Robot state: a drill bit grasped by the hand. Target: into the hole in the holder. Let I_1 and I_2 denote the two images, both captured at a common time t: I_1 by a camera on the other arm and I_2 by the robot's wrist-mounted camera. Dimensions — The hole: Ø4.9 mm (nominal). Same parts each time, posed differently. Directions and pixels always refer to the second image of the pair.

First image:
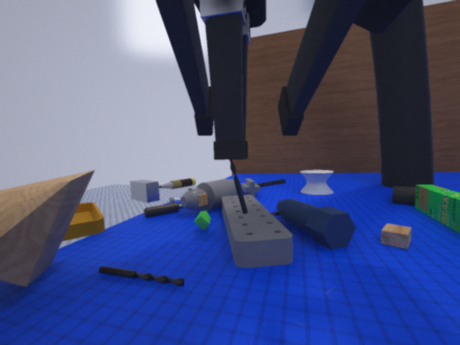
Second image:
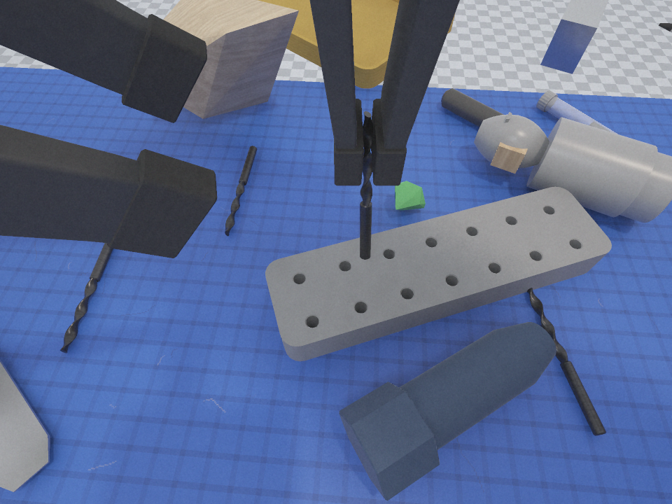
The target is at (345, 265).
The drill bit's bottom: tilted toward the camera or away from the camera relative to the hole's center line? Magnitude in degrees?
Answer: toward, 13°
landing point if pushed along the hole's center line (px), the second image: (364, 265)
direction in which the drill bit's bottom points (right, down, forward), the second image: [0.04, 0.72, 0.69]

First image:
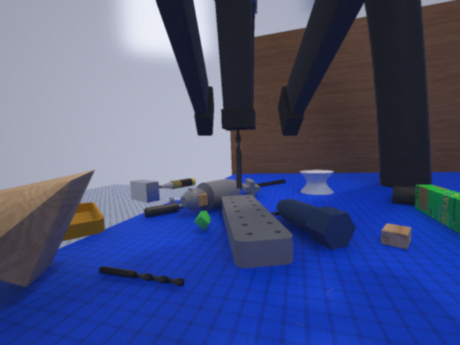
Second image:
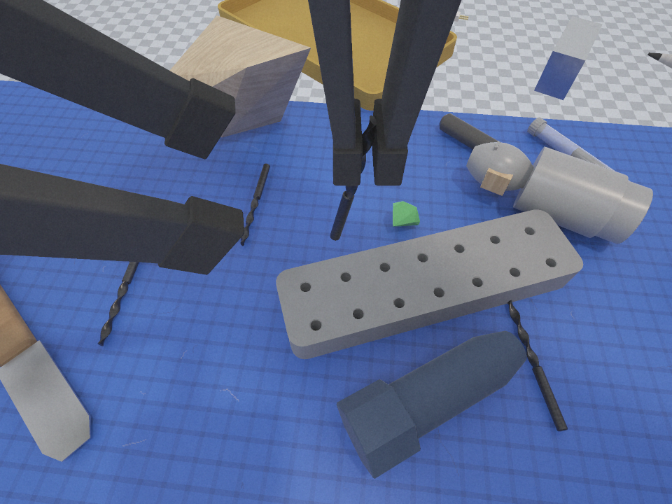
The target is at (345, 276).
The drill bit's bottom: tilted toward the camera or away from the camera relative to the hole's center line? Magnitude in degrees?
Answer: toward, 1°
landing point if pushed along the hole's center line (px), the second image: (335, 271)
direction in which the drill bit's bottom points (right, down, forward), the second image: [-0.19, 0.54, 0.82]

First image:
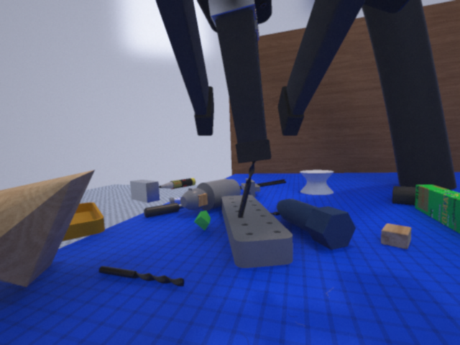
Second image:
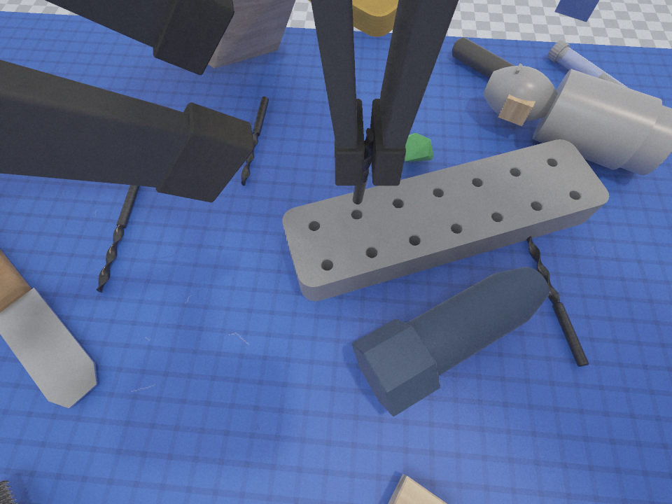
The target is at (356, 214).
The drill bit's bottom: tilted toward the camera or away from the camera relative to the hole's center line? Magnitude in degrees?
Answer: away, 15°
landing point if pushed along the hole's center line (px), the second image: (356, 207)
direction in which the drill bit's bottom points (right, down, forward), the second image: [-0.01, 0.19, 0.98]

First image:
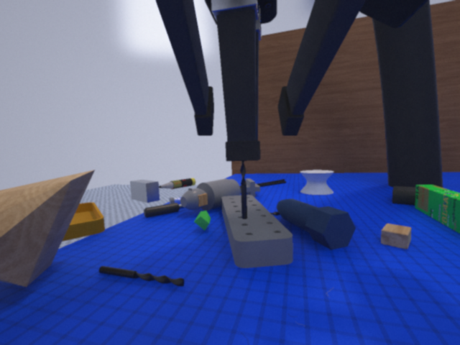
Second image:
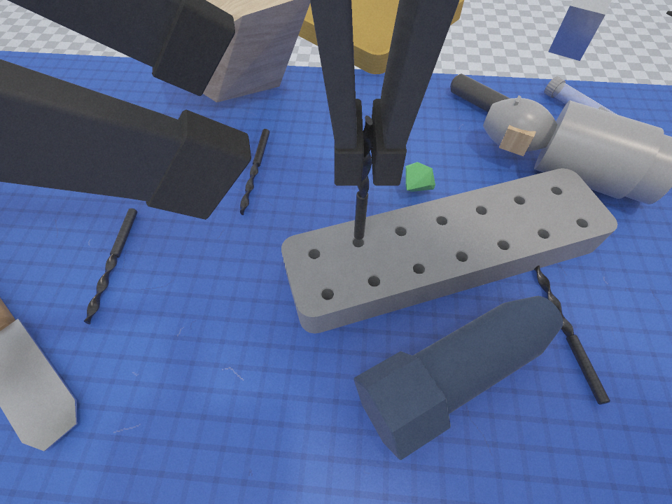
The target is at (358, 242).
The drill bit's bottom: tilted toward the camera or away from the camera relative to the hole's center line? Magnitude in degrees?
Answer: 0°
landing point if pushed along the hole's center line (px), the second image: (358, 242)
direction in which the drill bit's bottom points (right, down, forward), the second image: [0.00, 0.53, 0.85]
